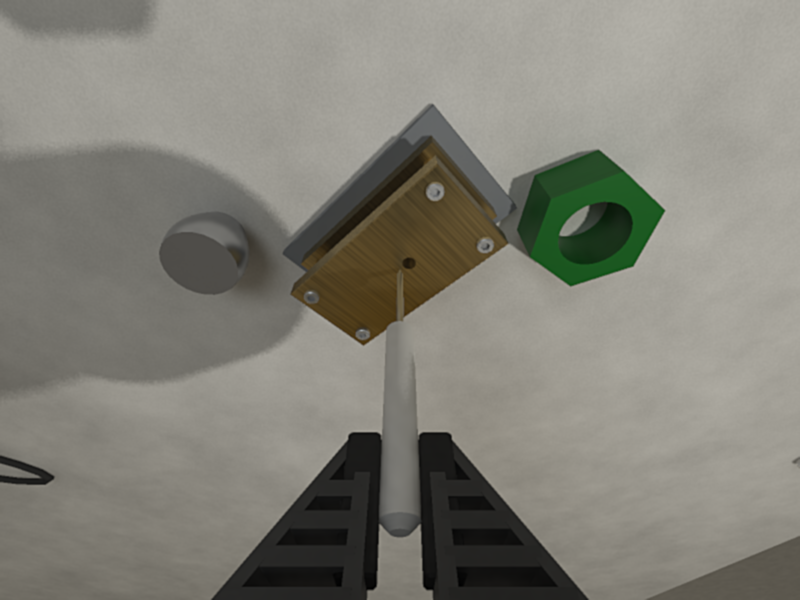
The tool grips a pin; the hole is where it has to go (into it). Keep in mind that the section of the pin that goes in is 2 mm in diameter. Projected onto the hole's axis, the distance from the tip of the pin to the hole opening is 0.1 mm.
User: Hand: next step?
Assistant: Move the pin 3 mm right and 2 mm towards the camera. Then guide it straight in.
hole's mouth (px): (409, 263)
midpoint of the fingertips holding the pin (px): (400, 441)
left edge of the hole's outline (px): (402, 263)
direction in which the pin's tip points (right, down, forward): [0.00, -0.63, 0.78]
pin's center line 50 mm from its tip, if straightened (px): (400, 391)
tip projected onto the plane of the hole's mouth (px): (400, 269)
